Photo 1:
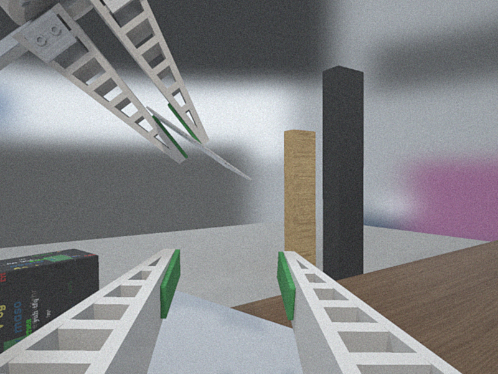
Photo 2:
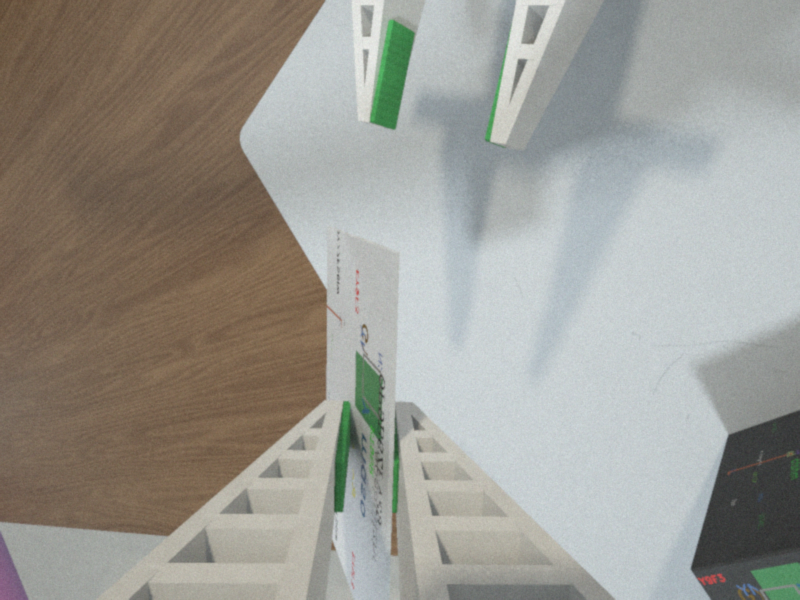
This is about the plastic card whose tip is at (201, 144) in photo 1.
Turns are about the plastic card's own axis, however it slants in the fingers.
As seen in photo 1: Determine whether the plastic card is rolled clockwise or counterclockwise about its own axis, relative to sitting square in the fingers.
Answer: counterclockwise
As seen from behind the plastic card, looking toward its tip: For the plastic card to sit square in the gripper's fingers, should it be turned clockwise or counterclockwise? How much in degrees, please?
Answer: 17° counterclockwise
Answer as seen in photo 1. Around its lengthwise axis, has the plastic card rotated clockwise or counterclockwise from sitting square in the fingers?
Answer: counterclockwise
